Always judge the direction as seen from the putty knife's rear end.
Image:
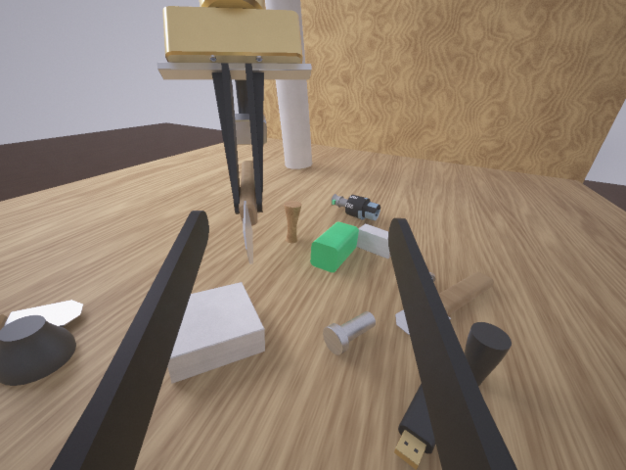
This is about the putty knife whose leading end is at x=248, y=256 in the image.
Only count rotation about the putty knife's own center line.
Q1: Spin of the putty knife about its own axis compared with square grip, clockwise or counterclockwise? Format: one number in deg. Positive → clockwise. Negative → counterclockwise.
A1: 5
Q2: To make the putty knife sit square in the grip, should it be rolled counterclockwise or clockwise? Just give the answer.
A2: Counterclockwise
